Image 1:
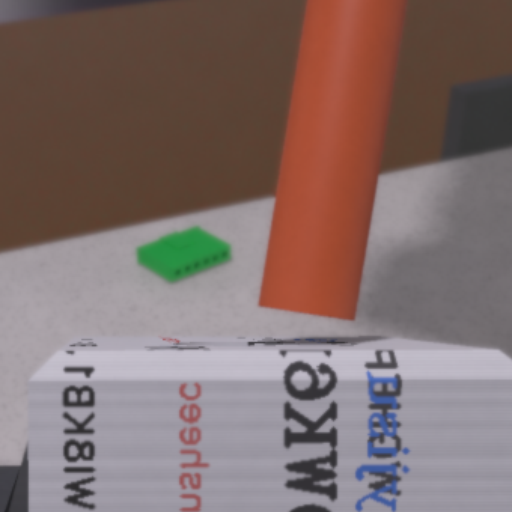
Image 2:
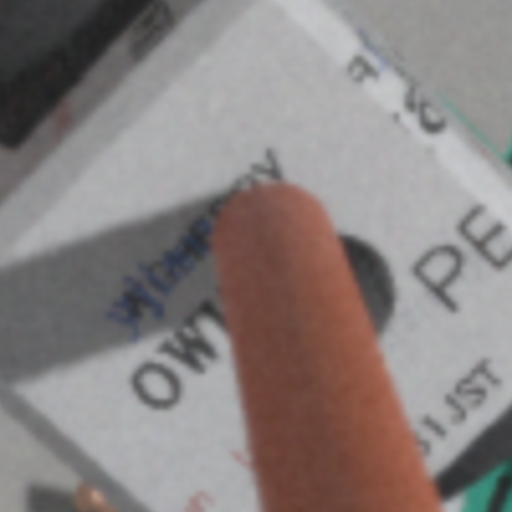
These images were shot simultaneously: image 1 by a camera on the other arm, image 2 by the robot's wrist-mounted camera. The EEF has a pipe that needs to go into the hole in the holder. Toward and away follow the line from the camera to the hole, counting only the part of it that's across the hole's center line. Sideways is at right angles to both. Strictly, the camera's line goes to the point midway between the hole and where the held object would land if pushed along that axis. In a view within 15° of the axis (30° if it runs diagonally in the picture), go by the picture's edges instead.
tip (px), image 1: (305, 313)
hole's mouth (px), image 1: (228, 343)
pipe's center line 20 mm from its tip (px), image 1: (347, 61)
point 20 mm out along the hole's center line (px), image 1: (228, 91)
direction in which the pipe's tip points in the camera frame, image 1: [-0.15, 0.99, 0.04]
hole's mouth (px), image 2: (327, 298)
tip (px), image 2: (273, 242)
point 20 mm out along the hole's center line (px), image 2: (383, 407)
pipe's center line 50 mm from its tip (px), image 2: (327, 434)
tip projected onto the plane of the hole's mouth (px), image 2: (267, 230)
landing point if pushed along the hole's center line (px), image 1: (305, 343)

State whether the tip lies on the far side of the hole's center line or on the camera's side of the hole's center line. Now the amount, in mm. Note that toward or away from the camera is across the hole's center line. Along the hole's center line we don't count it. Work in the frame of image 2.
camera's side, 5.9 mm

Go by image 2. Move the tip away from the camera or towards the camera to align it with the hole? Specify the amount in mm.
away, 5.9 mm

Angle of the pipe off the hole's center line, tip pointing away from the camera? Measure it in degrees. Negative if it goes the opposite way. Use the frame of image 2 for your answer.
8.8

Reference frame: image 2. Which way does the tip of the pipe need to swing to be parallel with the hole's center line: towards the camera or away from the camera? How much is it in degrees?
towards, 8.8°

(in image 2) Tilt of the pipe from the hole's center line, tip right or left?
right

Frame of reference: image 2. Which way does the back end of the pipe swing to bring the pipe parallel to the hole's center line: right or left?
right

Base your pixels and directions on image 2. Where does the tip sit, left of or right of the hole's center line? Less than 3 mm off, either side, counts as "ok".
ok

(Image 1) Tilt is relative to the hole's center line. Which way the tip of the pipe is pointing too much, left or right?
It points too much to the left.
